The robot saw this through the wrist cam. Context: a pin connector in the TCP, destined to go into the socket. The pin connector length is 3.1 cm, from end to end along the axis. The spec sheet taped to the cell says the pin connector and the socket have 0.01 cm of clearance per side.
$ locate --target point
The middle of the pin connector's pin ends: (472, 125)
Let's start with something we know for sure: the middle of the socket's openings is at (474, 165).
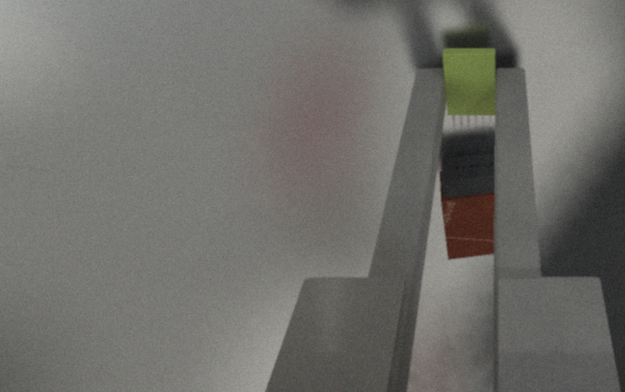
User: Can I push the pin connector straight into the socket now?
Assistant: No. Twist the pin connector 7.9 degrees counterclockwise, as seen from its tail end. Then push it straight in.
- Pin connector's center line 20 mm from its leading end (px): (470, 79)
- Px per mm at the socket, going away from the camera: 2.0
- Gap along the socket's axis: 20.3 mm
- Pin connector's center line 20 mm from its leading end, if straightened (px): (469, 80)
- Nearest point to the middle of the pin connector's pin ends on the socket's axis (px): (472, 125)
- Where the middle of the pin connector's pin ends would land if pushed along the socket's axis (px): (474, 165)
